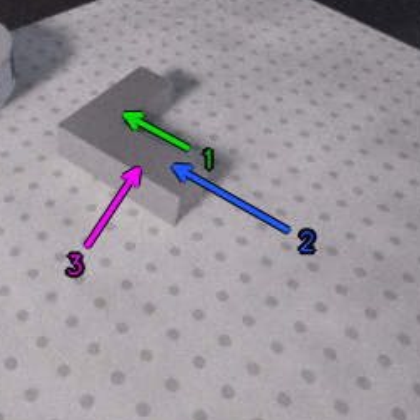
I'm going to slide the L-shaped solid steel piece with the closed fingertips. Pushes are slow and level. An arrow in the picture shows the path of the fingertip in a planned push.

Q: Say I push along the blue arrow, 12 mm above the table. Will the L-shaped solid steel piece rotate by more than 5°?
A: No
